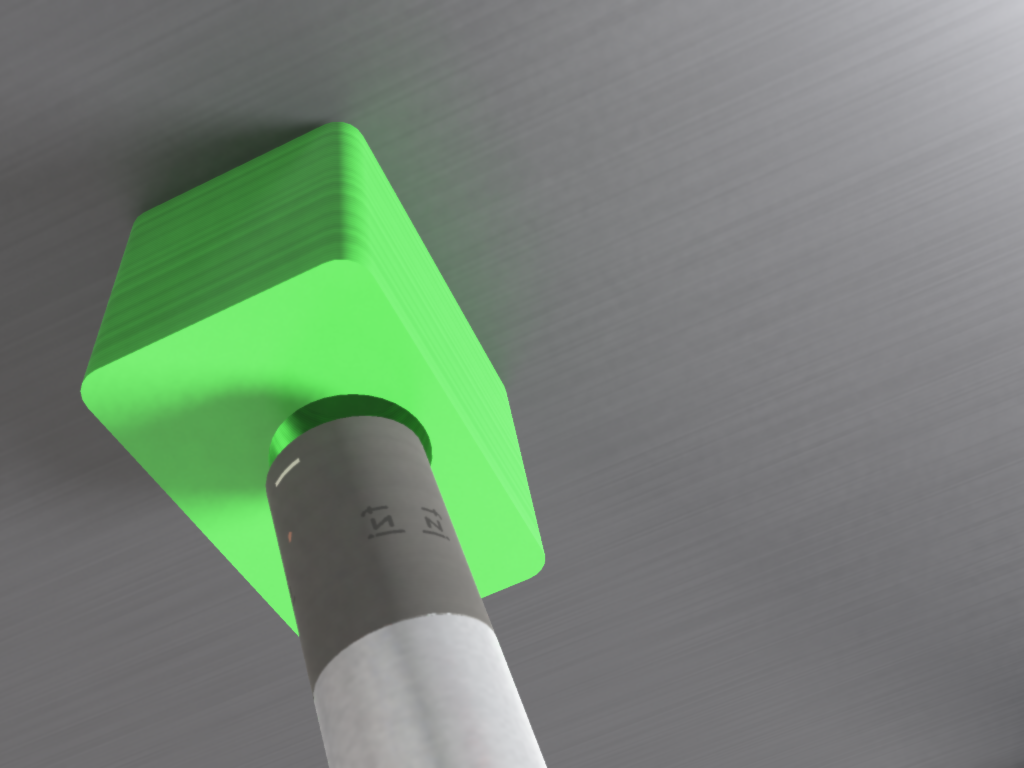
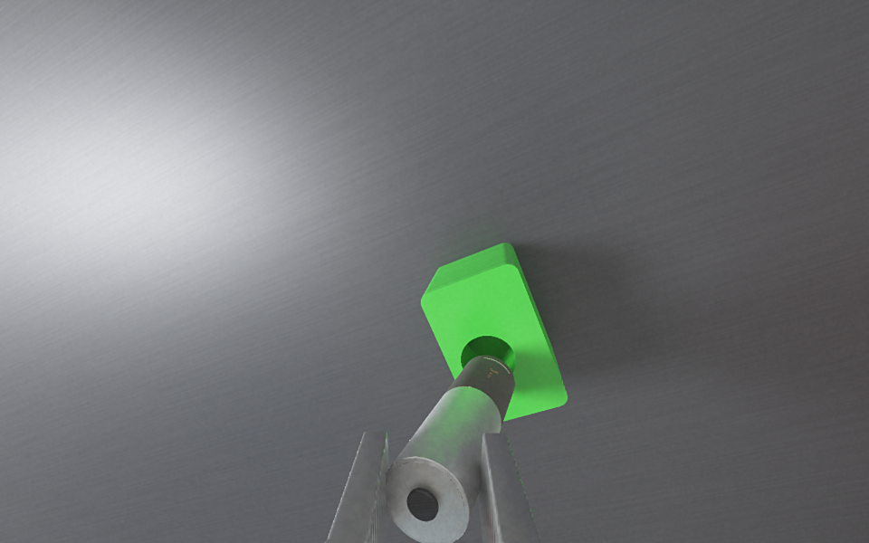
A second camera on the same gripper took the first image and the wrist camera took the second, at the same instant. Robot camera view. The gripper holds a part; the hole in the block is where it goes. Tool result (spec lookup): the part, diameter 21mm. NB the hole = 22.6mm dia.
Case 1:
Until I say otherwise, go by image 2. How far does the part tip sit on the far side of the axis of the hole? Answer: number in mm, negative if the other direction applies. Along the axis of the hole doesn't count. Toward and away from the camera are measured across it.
4.4

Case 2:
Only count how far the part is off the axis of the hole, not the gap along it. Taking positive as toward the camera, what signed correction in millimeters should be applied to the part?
+4.4 mm

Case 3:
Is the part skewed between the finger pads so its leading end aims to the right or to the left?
right

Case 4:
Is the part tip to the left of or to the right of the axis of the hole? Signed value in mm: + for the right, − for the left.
0.4

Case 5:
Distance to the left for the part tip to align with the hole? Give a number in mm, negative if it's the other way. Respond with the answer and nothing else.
0.4

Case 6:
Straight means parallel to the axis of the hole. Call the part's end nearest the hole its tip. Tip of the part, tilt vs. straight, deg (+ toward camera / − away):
-8°

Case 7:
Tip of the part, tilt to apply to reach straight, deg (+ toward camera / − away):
8°
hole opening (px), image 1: [351, 459]
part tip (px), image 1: [346, 472]
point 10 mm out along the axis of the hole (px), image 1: [353, 508]
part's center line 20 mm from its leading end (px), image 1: [384, 594]
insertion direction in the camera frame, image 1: [-0.14, -0.59, 0.79]
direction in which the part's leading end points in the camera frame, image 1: [-0.33, -0.67, 0.67]
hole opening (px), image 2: [487, 360]
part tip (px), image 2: [488, 380]
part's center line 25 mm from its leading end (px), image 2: [472, 409]
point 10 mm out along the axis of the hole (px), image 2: [487, 373]
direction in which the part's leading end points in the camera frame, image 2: [0.34, -0.12, 0.93]
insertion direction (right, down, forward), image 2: [0.15, -0.26, 0.95]
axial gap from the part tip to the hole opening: 7.9 mm
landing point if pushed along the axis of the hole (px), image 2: [488, 370]
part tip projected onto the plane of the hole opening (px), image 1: [345, 434]
